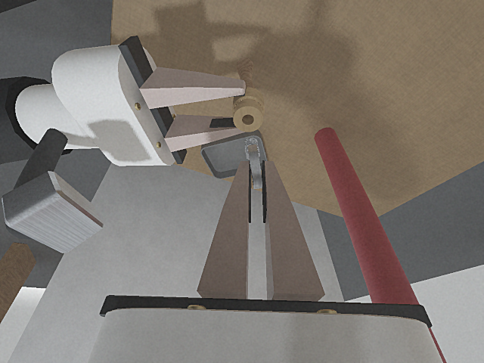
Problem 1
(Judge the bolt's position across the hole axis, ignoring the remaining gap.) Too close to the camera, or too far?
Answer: Too close.
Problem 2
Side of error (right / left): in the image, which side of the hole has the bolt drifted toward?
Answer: Right
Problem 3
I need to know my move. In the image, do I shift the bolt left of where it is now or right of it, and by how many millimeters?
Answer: Left of it, 2.1 mm
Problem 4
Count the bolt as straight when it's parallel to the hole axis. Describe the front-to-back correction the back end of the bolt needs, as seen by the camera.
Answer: Leaning toward the camera
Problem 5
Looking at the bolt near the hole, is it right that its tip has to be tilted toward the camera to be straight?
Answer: No
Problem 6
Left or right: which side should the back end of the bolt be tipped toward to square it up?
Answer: Left
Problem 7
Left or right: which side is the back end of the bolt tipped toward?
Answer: Right
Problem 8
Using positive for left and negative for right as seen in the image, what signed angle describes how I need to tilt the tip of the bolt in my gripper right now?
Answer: -7.0°
